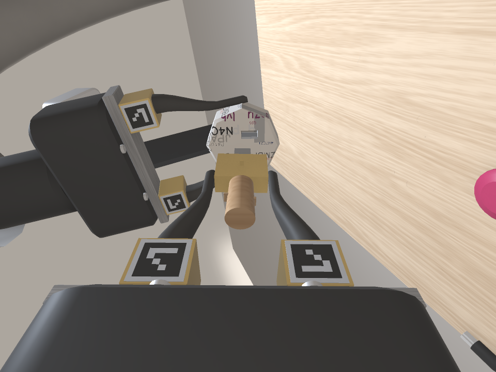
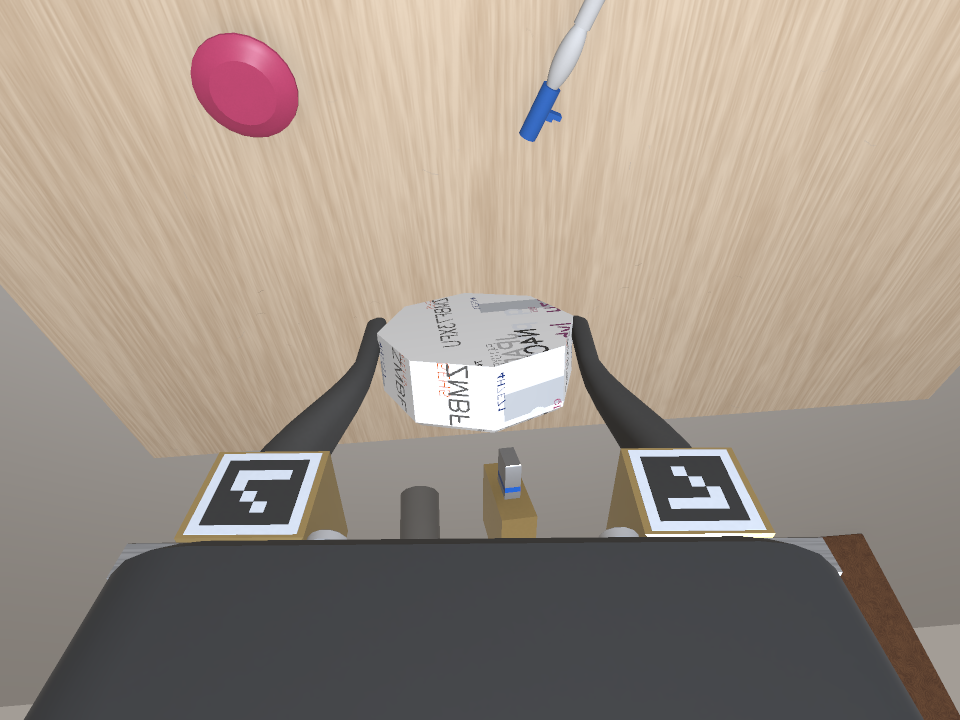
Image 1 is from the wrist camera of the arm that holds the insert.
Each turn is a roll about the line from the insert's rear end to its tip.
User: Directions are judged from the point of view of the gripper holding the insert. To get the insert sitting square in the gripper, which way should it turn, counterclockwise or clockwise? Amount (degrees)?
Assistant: 0 degrees
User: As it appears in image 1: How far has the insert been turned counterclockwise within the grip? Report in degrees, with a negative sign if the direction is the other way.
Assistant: 0
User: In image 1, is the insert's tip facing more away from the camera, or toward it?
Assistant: away
